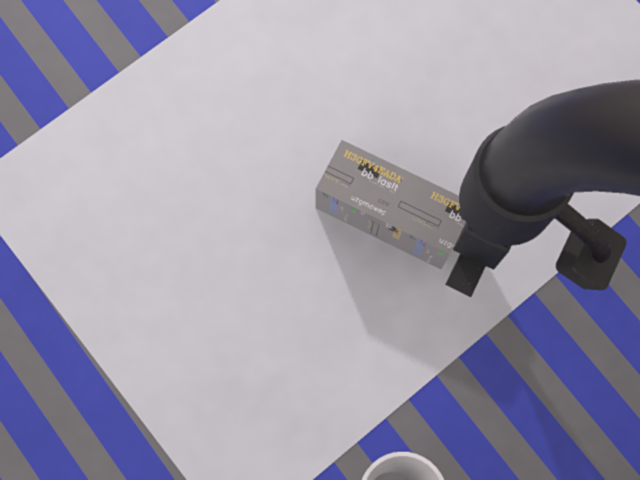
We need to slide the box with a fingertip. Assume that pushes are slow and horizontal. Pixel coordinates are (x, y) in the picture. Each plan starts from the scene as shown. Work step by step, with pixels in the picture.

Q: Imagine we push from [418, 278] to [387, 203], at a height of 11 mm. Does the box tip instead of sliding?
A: Center of mass: [392, 205]
The push is 11 mm up, and the edge of the base is 29 mm past the center of mass.
Tipping takes table friction over about 2.6, and most tables have less.
Answer: No.

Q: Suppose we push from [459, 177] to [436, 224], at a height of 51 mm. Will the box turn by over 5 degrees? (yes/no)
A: Center of mass: [392, 205]
Looking along the push, its line passes 42 mm left of the center of mass.
Pushing on the left turns it clockwise.
Answer: yes

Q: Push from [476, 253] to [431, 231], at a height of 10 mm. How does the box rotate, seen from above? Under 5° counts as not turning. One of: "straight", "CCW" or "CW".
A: Center of mass: [392, 205]
The line of the push goes through the center of mass.
That leaves almost no lever to turn it.
Answer: straight

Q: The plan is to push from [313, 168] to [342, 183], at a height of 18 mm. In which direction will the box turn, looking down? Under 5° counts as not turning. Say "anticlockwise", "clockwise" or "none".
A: Center of mass: [392, 205]
The line of the push goes through the center of mass.
That leaves almost no lever to turn it.
Answer: none

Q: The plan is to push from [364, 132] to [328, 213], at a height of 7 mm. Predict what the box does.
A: Center of mass: [392, 205]
Looking along the push, its line passes 51 mm right of the center of mass.
Pushing on the right turns it counterclockwise.
Answer: It slides, and turns counterclockwise by about 45° (seen from above).

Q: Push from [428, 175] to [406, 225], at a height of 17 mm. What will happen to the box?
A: Center of mass: [392, 205]
Looking along the push, its line passes 18 mm left of the center of mass.
Pushing on the left turns it clockwise.
Answer: It slides, and turns clockwise by about 35° (seen from above).
